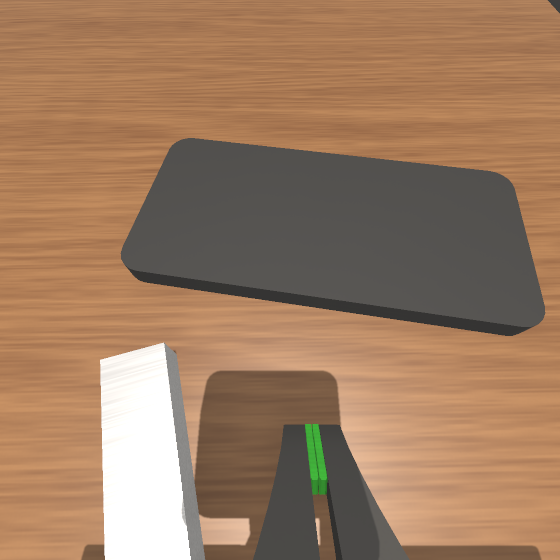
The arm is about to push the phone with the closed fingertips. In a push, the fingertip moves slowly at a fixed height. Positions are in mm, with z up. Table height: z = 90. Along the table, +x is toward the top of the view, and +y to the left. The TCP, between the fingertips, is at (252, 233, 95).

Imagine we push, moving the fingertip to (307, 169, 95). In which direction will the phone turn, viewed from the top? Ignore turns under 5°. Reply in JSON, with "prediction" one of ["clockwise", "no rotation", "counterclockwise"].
{"prediction": "counterclockwise"}

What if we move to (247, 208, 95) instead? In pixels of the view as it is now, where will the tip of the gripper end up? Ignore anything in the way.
(391, 448)

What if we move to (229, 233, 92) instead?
(312, 516)
